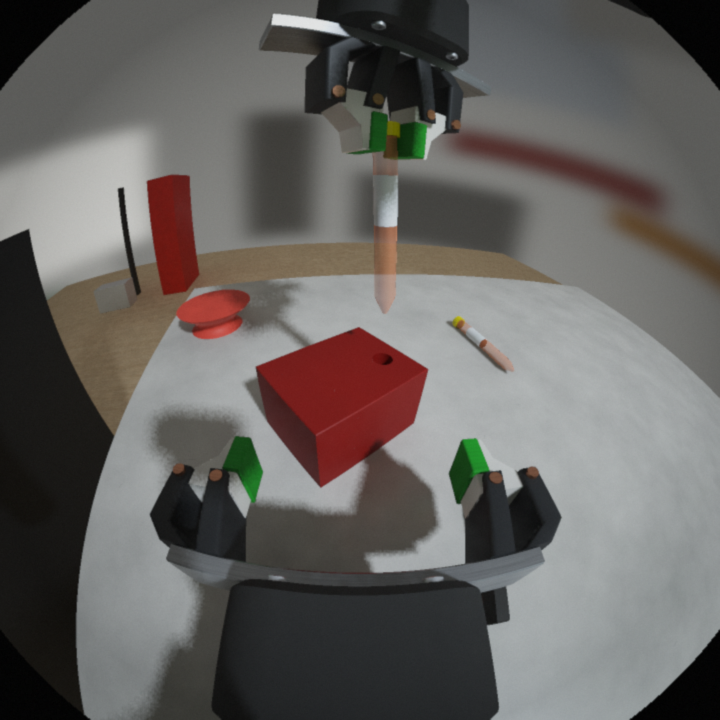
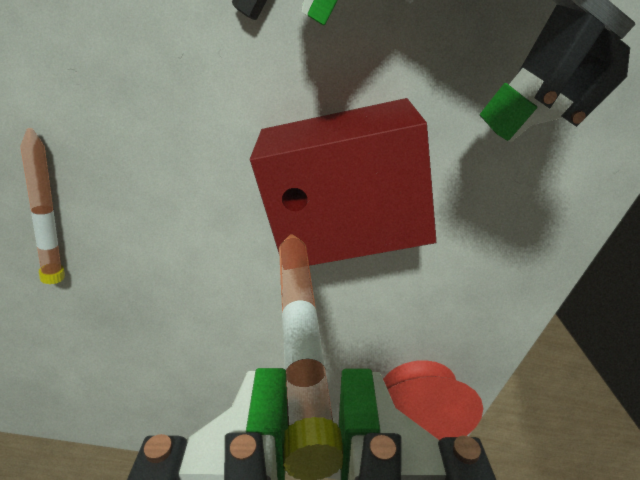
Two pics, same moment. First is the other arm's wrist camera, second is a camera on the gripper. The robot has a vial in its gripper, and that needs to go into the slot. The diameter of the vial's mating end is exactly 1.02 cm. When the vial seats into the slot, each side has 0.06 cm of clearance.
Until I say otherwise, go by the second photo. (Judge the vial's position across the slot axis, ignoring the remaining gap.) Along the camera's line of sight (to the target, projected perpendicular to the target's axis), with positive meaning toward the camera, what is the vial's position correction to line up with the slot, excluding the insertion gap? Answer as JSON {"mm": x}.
{"mm": 3.4}
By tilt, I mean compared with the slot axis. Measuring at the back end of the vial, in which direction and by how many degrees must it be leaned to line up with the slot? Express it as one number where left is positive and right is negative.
+6°
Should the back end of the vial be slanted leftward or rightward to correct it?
It should be slanted leftward.
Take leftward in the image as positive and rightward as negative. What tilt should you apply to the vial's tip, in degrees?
-6°
